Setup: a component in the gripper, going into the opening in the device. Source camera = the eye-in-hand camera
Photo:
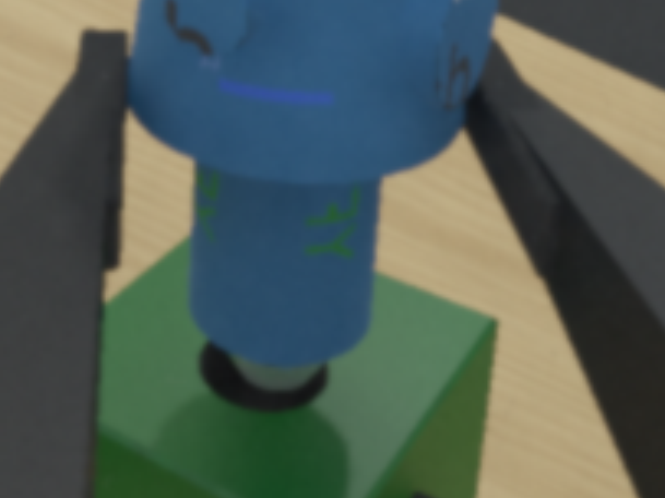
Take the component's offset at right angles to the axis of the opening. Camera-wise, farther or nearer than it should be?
Nearer
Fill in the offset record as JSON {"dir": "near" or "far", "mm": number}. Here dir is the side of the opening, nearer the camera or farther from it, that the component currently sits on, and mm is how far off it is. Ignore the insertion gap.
{"dir": "near", "mm": 2.8}
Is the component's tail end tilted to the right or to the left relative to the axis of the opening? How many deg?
0°
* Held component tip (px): (275, 366)
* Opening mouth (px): (263, 366)
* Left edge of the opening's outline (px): (197, 359)
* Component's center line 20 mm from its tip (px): (283, 225)
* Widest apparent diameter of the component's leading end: 71 px
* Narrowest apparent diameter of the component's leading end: 47 px
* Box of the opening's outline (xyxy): [197, 324, 329, 412]
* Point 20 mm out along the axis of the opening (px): (271, 229)
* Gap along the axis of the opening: 2.4 mm
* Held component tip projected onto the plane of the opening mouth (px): (274, 382)
